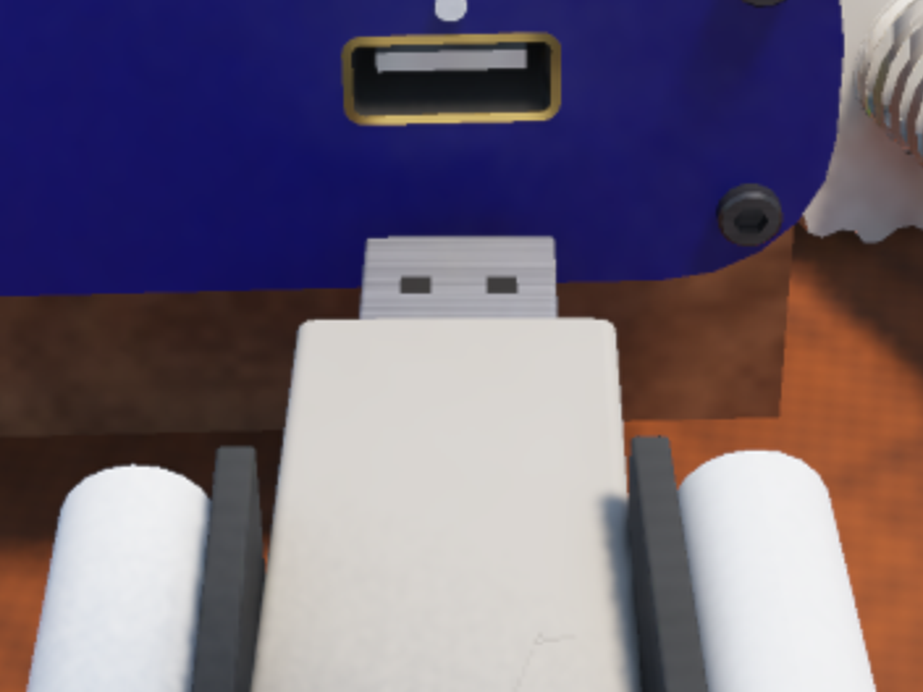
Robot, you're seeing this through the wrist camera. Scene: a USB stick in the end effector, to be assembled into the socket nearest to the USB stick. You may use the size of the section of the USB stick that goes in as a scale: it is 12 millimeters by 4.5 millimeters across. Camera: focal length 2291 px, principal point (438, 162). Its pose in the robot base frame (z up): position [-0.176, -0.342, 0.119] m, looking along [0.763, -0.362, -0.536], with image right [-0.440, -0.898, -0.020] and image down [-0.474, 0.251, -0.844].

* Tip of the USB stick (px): (460, 265)
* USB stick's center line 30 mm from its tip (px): (451, 575)
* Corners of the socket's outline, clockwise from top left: (350, 45), (551, 40), (550, 111), (354, 116)
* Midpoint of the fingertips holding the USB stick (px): (445, 567)
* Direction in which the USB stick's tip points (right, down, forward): [0.02, -0.51, 0.86]
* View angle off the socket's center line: 30 degrees
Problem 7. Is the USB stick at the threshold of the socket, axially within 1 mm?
No
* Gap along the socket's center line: 7 mm
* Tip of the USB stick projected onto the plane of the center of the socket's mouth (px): (458, 208)
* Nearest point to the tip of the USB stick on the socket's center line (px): (453, 132)
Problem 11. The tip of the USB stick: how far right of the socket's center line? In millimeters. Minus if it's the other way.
0
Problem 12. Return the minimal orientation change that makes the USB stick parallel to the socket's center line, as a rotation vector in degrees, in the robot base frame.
[-1, -2, 2]
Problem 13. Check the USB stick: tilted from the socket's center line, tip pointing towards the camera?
No
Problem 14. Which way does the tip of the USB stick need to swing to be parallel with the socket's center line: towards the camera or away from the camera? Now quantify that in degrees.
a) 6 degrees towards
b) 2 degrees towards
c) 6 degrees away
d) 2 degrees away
b
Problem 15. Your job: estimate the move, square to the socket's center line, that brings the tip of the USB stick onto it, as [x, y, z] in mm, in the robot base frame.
[0.1, 0.2, 10.0]
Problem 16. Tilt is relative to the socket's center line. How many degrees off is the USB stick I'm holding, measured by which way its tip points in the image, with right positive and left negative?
2°
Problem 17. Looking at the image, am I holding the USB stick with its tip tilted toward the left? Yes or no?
No
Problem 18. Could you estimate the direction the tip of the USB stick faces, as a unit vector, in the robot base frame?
[0.89, -0.46, -0.03]
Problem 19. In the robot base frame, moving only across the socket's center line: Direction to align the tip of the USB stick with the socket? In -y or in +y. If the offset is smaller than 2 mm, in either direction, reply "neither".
neither
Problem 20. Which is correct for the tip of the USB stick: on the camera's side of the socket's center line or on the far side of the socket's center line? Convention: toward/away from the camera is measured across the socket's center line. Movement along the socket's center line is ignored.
Far side
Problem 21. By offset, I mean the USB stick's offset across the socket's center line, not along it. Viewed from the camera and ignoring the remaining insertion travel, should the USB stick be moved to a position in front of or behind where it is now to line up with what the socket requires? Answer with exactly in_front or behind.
in_front
